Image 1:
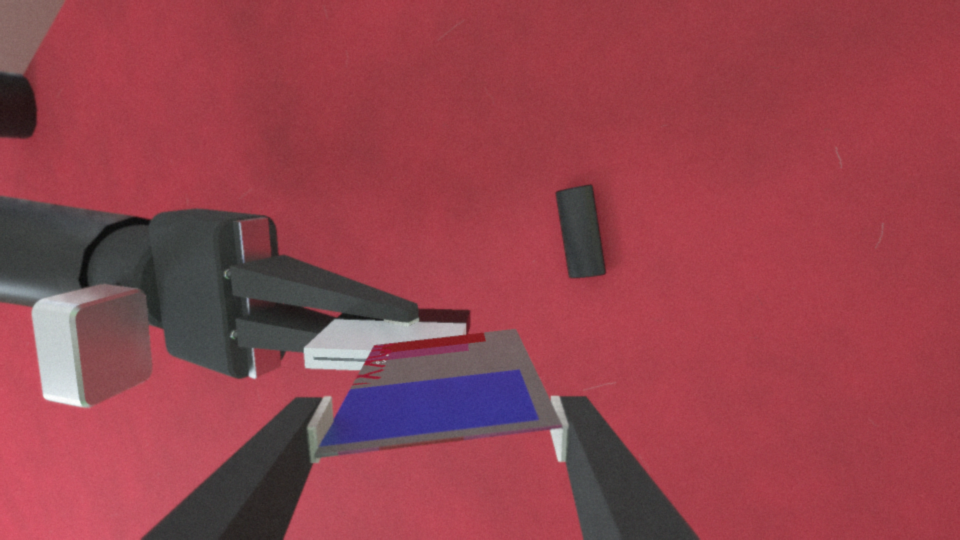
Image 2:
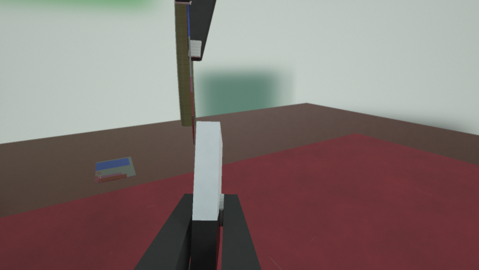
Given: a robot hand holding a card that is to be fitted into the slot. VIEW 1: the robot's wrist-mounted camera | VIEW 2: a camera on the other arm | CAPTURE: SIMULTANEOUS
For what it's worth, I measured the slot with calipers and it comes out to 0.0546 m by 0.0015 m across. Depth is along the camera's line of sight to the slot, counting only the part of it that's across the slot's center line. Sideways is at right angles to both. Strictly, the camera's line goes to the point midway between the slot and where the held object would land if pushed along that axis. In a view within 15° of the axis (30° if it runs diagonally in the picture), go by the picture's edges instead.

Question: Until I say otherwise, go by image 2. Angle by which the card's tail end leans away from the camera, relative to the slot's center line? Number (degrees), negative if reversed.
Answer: 8

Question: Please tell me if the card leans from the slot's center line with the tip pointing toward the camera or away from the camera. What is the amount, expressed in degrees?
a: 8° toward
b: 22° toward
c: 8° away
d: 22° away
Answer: a

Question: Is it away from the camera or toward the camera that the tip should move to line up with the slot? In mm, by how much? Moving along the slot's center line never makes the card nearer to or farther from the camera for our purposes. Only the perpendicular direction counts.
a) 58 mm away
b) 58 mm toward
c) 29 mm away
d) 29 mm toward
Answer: d

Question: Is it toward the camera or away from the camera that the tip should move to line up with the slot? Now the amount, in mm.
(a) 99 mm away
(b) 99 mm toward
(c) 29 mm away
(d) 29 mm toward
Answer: d

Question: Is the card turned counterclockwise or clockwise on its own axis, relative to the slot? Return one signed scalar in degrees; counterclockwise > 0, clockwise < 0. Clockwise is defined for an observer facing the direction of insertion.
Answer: 6

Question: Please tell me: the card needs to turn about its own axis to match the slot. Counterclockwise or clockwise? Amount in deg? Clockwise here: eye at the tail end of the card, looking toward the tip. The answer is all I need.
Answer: clockwise, 6°

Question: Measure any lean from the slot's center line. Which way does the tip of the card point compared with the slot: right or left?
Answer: Right

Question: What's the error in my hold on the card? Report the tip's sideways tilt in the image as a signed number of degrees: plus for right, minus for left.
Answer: 5°

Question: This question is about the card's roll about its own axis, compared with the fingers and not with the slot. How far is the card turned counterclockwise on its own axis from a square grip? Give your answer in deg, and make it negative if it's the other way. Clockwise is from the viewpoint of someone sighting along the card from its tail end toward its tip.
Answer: 6
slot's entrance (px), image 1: (379, 360)
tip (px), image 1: (445, 337)
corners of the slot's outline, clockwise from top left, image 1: (315, 356), (445, 361), (445, 365), (315, 360)
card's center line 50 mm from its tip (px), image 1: (442, 383)
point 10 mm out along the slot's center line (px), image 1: (372, 371)
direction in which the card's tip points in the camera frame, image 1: [-0.05, -0.13, 0.99]
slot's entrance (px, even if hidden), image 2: (212, 135)
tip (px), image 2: (193, 132)
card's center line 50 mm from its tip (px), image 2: (190, 59)
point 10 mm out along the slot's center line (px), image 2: (213, 115)
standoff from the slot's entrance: 6 mm
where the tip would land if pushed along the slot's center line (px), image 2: (193, 142)
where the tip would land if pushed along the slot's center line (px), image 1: (447, 332)

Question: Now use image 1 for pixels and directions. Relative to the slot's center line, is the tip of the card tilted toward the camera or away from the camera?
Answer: away

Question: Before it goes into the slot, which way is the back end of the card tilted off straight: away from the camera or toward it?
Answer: The back end is tilted 9° toward the camera.
